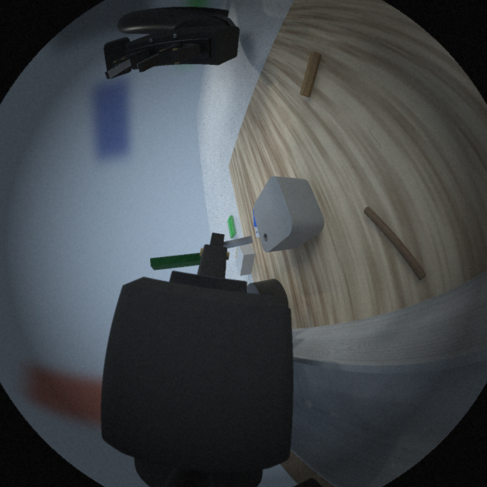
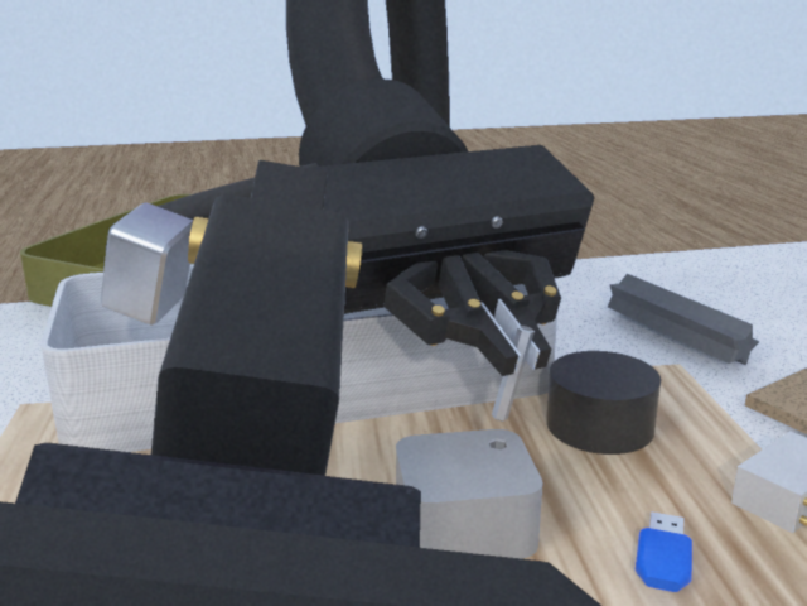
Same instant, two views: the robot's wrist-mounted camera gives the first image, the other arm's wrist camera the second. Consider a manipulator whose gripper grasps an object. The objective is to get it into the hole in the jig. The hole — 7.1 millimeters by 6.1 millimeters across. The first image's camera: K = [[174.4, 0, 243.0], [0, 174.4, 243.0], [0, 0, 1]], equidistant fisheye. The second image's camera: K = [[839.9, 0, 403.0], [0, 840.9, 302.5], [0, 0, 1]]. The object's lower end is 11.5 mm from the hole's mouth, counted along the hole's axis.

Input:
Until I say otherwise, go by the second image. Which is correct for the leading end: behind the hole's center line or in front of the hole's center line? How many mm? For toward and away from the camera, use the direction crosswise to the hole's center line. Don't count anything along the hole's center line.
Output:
0.0 mm

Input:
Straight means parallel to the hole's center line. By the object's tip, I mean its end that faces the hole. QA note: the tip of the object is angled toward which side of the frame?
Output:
Left

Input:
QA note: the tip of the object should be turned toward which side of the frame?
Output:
Right

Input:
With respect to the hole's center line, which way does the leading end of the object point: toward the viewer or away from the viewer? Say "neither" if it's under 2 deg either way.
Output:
Toward

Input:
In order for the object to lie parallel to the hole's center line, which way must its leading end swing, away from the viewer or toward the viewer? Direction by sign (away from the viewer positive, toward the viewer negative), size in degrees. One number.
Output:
6

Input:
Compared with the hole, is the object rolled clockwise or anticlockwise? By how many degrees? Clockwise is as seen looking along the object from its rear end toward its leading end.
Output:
Hard to tell from this view: somewhere between 6 deg anticlockwise and 36 deg anticlockwise. I'd look again from closer, or from another side.

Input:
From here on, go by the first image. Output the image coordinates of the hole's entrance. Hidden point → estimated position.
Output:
[265, 238]

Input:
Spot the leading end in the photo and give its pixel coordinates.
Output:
[251, 239]

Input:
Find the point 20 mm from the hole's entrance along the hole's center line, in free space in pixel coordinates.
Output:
[241, 240]

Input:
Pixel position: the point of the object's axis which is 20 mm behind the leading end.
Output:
[225, 245]

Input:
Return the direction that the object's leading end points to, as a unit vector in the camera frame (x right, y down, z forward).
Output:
[0.97, -0.22, 0.10]

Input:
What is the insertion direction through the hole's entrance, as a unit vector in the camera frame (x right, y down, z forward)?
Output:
[0.94, -0.10, 0.32]

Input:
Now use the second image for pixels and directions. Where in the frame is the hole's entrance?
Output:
[498, 444]

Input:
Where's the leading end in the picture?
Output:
[499, 417]

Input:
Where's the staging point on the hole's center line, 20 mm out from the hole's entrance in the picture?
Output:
[500, 397]

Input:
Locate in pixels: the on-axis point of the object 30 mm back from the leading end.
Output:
[521, 345]

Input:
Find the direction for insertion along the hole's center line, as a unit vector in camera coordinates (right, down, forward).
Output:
[0.00, 0.93, 0.38]

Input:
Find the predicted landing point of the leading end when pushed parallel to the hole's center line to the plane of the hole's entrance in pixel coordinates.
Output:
[498, 444]

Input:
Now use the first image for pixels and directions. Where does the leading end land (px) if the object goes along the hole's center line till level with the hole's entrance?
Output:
[265, 238]

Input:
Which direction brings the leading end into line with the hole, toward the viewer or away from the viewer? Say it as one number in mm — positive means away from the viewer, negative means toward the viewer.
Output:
0.0

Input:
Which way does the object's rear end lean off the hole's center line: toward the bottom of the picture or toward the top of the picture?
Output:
Down

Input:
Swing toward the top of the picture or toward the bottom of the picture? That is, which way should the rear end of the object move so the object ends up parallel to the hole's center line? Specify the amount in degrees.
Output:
Up, 7 deg
